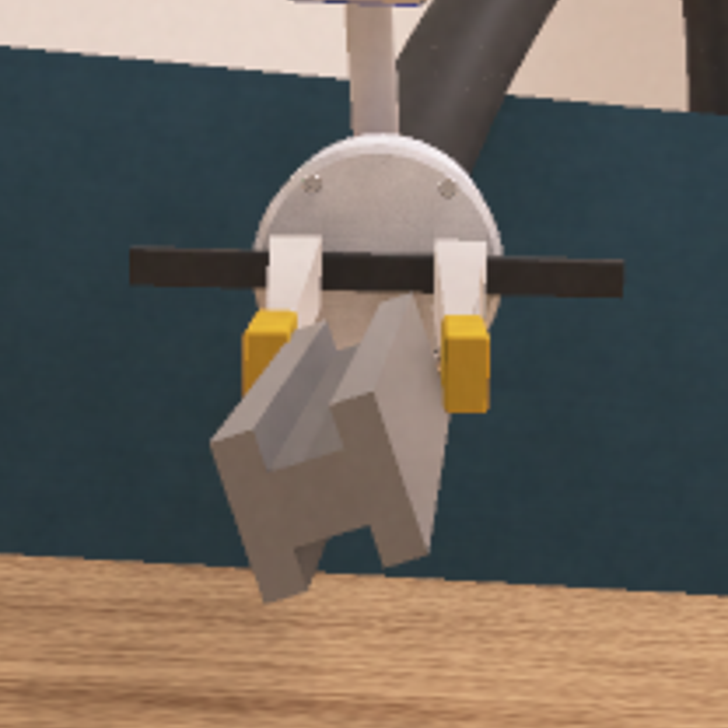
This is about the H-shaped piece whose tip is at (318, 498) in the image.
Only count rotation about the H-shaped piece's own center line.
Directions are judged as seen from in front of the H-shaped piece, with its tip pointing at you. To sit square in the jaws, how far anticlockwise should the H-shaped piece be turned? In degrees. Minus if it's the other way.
-20

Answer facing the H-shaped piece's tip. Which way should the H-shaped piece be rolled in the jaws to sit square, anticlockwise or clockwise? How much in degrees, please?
Clockwise, 20°
